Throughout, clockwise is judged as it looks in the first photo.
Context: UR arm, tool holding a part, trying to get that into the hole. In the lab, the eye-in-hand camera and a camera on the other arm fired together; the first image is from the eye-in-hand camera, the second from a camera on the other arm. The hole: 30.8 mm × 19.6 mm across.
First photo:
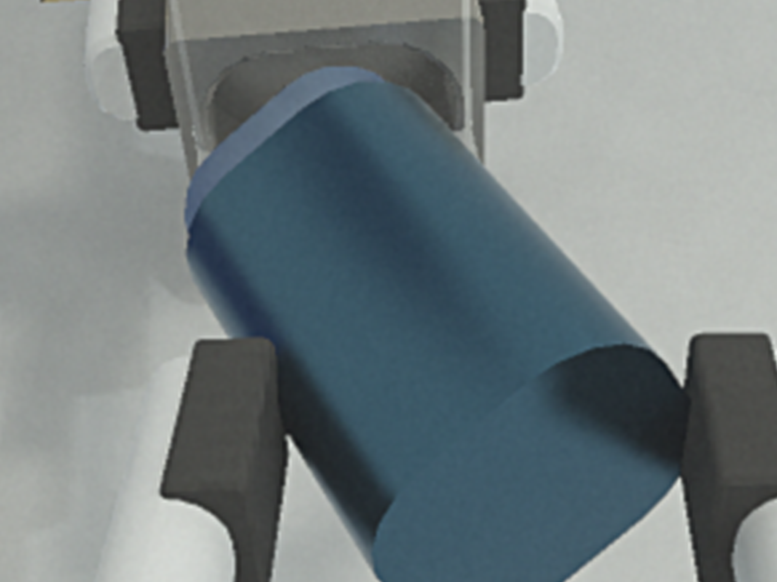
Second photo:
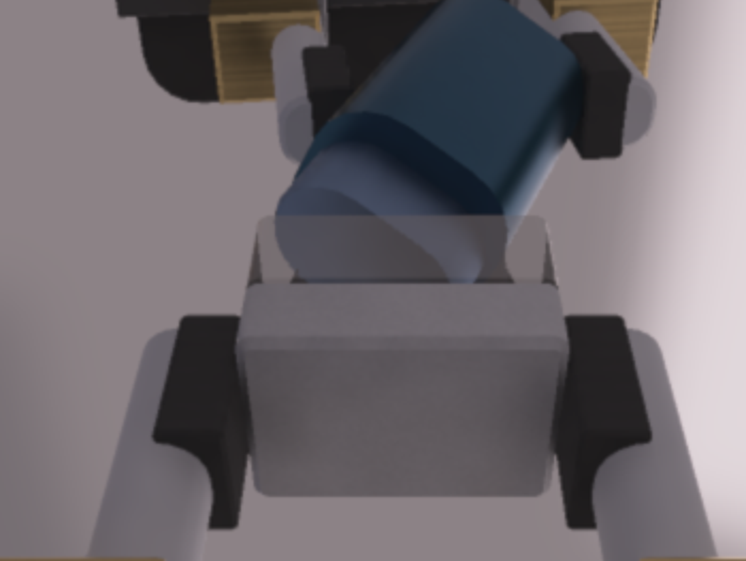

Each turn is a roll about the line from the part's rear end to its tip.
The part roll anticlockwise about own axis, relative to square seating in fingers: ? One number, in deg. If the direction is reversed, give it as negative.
28.3

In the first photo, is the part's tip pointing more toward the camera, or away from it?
away

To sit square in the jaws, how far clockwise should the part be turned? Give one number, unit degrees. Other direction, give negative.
28.3
